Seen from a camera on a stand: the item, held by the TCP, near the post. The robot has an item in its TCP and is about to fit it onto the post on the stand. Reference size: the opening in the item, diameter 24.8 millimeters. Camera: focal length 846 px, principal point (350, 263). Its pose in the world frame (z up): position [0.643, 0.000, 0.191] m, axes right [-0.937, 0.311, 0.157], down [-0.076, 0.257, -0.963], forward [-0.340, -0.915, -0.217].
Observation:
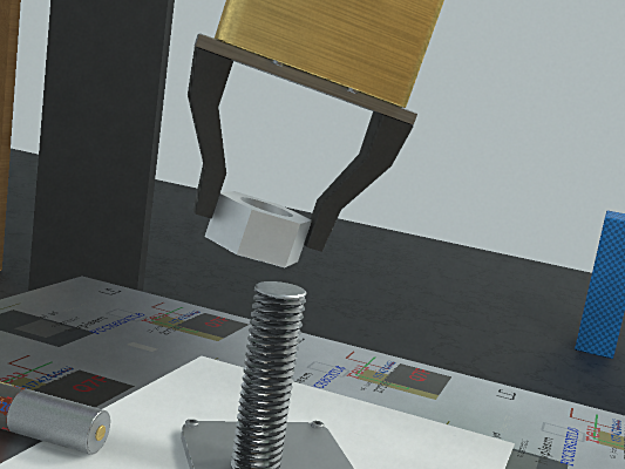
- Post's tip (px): (281, 288)
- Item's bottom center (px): (252, 249)
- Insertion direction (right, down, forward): [-0.16, 0.96, 0.22]
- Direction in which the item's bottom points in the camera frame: [-0.33, 0.93, 0.17]
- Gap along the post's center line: 0.015 m
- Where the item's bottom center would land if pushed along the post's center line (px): (247, 281)
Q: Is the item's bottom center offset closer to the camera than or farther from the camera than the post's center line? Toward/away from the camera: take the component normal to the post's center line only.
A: Farther
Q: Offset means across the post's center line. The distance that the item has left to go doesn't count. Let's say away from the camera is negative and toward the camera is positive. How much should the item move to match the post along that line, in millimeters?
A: +4 mm
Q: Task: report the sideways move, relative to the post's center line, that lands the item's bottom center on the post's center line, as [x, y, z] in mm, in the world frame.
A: [-13.6, 8.0, 0.0]
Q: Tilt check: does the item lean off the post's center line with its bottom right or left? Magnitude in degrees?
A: 11° left
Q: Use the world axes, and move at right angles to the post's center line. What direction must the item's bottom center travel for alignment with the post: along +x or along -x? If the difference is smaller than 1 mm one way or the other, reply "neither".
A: -x
